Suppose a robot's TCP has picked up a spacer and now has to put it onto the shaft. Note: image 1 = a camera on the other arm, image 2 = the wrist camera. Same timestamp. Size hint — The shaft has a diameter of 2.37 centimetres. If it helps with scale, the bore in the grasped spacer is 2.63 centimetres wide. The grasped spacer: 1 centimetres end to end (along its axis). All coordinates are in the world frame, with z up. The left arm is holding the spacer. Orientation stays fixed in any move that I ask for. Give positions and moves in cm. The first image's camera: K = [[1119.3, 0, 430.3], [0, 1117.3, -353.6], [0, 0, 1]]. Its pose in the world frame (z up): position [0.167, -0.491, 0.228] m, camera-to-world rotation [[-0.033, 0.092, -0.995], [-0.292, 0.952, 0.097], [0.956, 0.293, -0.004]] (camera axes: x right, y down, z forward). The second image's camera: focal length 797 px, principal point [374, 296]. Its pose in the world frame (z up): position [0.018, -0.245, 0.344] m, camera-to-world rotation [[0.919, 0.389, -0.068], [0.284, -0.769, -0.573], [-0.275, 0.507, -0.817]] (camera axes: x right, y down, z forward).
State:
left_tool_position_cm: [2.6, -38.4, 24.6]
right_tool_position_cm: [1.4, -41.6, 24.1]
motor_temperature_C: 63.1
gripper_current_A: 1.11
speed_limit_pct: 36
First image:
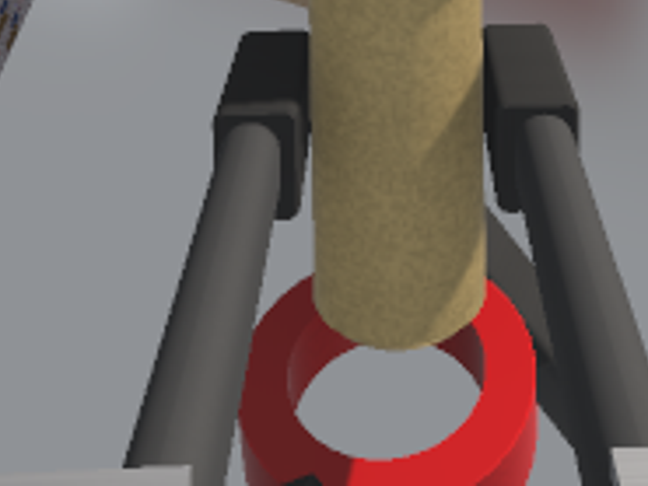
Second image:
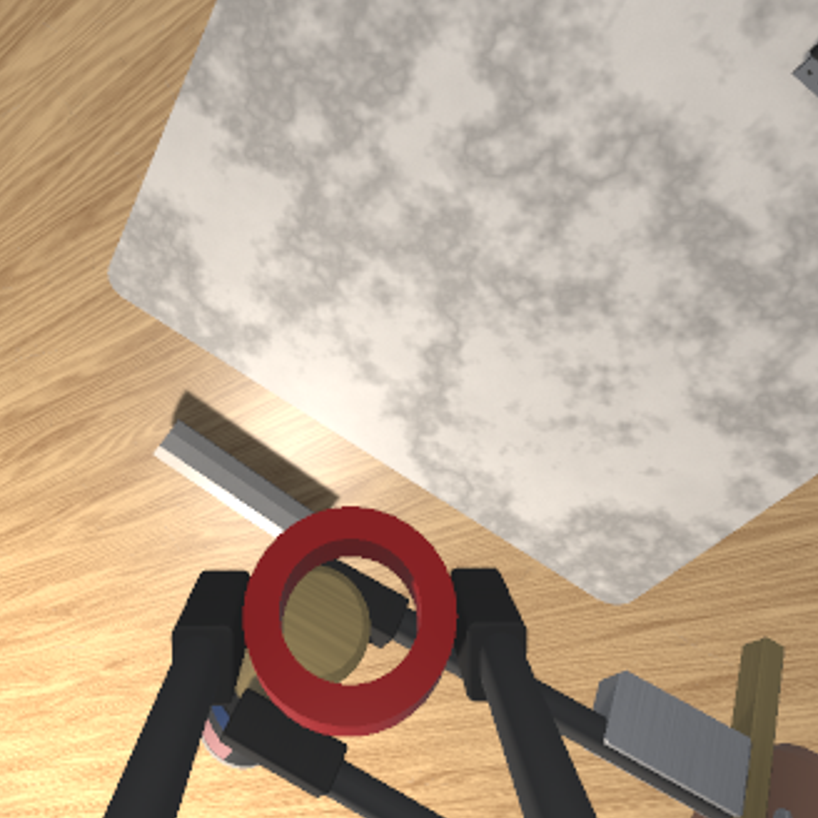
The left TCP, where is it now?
[2.6, -38.4, 24.6]
